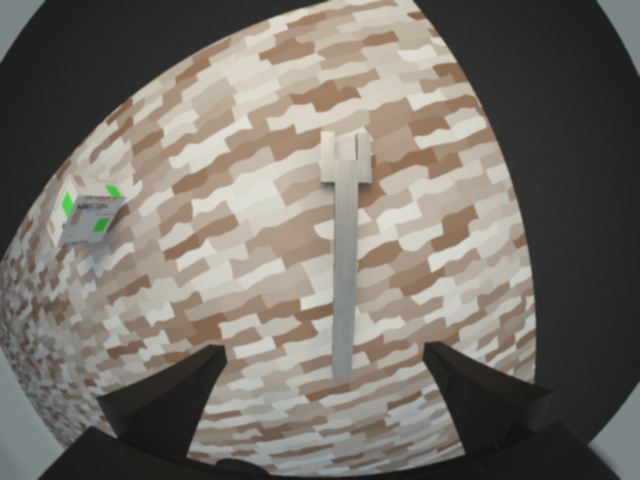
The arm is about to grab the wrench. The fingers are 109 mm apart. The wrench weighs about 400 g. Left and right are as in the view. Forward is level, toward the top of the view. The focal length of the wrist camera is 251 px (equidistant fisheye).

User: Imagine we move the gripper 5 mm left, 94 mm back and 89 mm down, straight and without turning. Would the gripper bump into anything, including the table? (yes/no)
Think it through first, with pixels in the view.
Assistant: Path of the gripper's tip: (324, 358) to (318, 387)
Height above the table: 96 mm to 7 mm
Nothing is in the way.
Answer: no

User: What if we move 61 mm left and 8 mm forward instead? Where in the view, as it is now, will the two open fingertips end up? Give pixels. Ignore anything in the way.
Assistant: (139, 327) and (312, 343)

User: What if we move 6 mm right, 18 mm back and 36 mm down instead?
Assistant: (254, 350) and (408, 347)

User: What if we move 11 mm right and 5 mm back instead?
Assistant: (246, 363) and (439, 355)

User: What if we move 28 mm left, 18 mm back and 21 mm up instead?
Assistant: (173, 390) and (378, 405)
